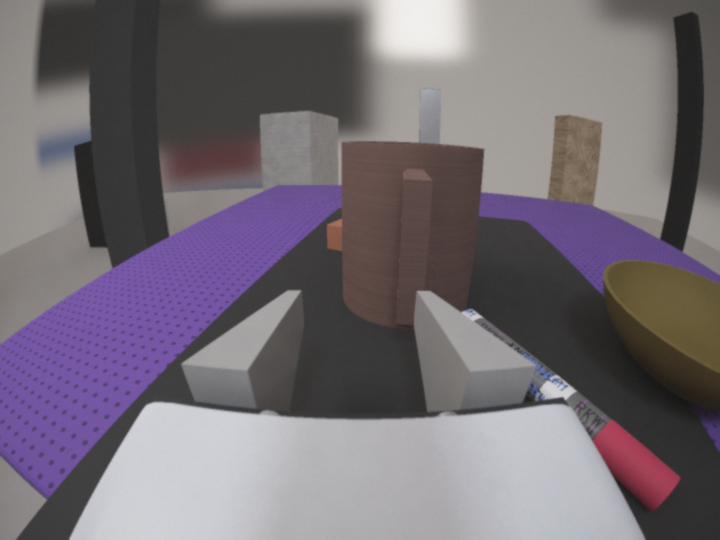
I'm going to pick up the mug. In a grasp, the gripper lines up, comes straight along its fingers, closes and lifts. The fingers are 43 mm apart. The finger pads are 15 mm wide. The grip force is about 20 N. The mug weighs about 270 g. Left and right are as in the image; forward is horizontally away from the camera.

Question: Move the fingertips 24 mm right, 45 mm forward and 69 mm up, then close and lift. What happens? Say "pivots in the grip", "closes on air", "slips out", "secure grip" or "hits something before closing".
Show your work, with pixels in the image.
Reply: Open fingertips: (365, 123) and (457, 127)
Their height above the table: 112 mm
Way in: clear.
Between the pads: nothing. They close 14 mm to the side of it.
Answer: closes on air
